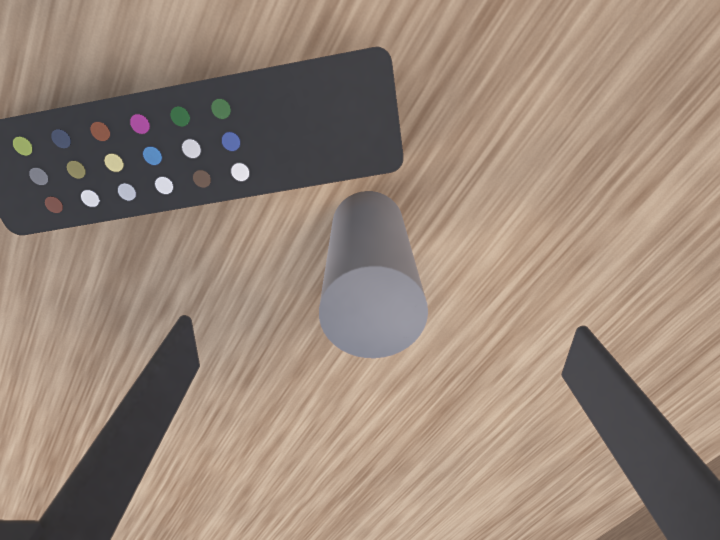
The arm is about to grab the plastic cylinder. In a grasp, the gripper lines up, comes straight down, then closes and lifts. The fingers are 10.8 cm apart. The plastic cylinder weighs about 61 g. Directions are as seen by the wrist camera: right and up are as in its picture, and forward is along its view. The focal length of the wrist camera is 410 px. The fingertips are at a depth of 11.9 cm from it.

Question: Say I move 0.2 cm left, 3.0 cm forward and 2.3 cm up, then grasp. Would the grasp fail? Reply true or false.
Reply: false
